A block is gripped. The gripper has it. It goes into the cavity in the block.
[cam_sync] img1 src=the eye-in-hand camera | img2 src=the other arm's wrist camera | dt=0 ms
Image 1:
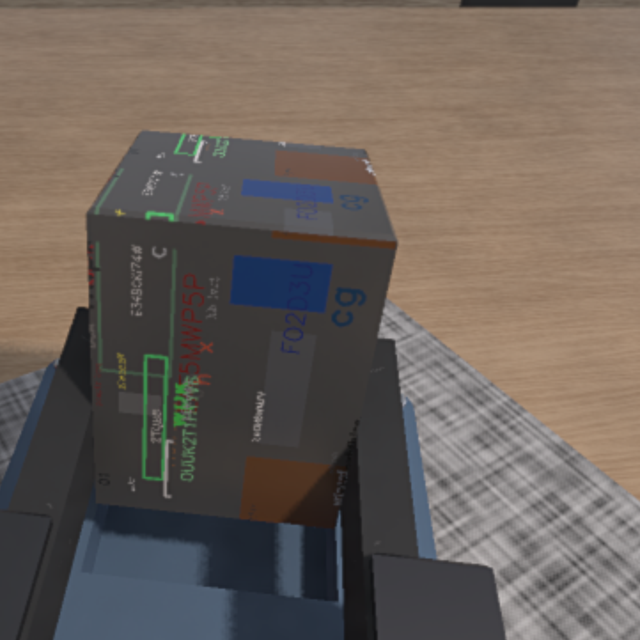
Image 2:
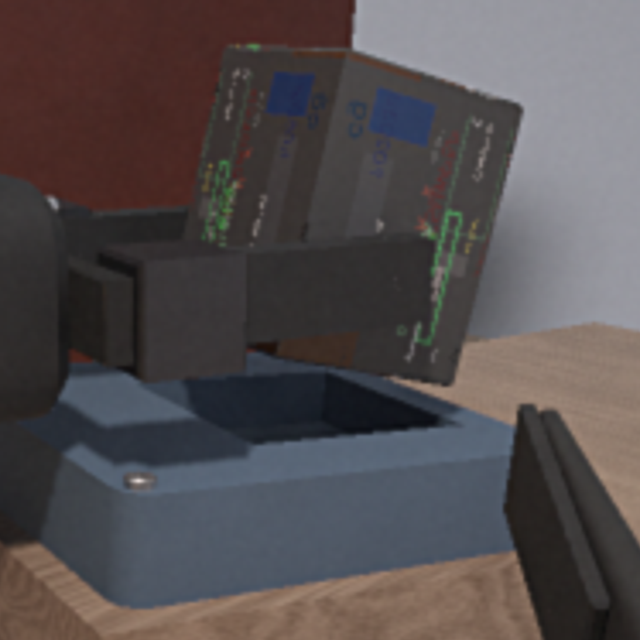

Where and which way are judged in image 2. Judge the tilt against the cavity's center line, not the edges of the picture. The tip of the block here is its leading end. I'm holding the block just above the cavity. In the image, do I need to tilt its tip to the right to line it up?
Yes
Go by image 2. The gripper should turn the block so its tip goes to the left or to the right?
So the tip goes to the right.
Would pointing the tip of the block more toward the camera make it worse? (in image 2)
Yes
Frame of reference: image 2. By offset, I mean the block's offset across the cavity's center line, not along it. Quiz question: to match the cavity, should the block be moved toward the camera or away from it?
Toward it
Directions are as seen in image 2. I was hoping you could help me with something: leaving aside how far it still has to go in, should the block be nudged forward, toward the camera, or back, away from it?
forward
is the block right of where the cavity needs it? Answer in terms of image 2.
yes
